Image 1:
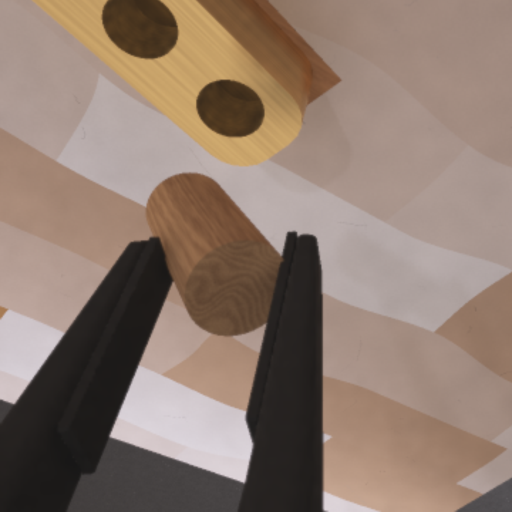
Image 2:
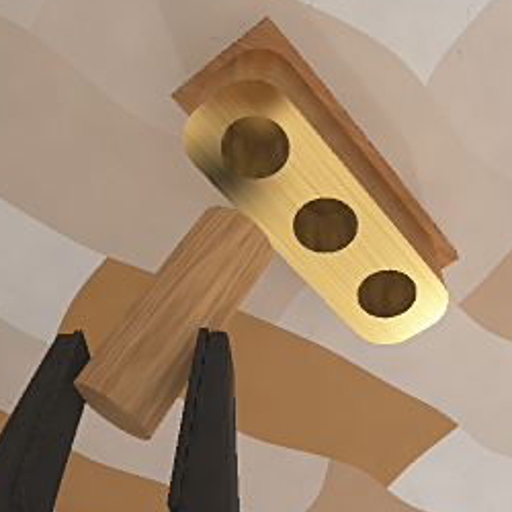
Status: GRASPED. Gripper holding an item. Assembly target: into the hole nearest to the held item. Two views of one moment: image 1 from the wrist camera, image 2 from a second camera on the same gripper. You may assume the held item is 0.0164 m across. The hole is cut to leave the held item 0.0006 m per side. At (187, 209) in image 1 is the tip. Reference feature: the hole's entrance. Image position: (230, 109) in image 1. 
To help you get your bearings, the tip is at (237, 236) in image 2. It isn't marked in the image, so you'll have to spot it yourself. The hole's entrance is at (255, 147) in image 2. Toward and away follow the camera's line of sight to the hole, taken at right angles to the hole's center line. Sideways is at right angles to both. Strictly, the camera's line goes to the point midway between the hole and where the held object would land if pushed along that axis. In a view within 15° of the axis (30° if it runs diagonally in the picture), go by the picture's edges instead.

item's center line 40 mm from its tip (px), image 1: (234, 281)
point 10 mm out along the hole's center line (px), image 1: (222, 128)
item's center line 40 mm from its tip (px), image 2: (120, 398)
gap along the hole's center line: 42.7 mm
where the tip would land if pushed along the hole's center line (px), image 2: (254, 146)
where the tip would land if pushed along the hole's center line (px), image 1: (231, 110)
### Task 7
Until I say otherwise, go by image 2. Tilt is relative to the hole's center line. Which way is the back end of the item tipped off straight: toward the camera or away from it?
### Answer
The back end is tipped away from the camera.
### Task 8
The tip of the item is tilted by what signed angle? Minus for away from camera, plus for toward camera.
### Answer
+24°
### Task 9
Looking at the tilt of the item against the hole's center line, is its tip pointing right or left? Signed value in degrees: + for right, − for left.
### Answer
23
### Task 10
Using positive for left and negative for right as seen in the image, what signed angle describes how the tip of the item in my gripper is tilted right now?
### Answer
-23°
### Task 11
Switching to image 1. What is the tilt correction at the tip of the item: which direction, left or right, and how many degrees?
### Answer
Right, 16°
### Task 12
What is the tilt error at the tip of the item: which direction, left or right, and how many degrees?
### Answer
Left, 16°
